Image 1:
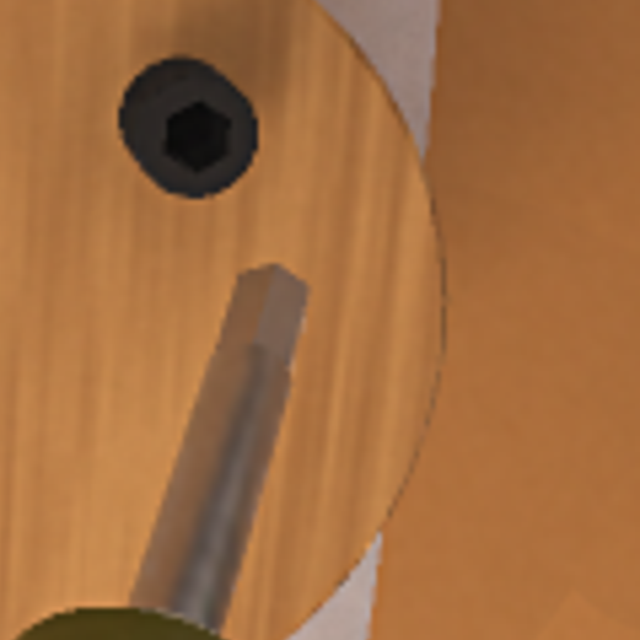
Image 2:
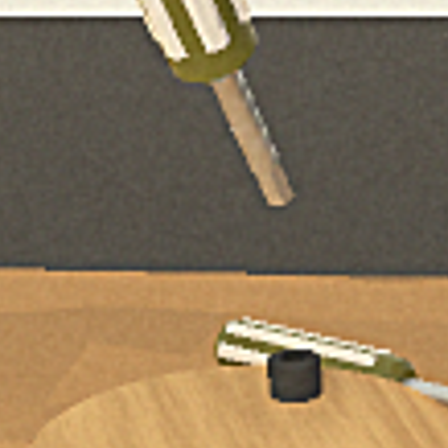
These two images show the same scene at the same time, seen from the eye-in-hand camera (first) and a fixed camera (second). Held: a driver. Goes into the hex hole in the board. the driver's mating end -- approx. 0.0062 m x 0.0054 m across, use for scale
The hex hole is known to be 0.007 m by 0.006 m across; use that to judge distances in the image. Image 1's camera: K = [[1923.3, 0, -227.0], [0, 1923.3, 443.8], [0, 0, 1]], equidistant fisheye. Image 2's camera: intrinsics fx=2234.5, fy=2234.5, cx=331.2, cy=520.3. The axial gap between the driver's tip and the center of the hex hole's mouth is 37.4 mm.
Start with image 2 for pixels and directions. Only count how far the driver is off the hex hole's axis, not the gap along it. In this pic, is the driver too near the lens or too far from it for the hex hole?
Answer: Too near

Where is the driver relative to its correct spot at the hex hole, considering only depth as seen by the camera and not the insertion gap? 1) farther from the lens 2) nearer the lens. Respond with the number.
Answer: 2

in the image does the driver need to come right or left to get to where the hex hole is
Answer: right

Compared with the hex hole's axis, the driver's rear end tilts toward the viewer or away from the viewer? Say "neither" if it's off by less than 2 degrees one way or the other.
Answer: Toward

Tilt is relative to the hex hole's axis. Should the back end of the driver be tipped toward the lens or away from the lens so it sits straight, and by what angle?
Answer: Away from the lens, 26.0°

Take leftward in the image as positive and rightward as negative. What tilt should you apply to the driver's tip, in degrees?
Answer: 16.5°

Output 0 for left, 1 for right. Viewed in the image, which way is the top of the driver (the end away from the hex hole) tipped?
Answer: 0
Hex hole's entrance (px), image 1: (197, 137)
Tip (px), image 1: (273, 293)
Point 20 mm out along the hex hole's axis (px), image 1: (248, 192)
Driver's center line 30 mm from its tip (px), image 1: (187, 577)
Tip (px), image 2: (280, 197)
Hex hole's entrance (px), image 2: (294, 357)
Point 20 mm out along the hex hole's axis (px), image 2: (290, 270)
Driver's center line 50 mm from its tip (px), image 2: (199, 18)
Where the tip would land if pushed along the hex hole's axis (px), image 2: (288, 363)
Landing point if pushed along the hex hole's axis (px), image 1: (174, 170)

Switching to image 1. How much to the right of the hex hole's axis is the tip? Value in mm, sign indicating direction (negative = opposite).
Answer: -2.0

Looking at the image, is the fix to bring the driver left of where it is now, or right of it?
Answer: The fix is to bring it right.
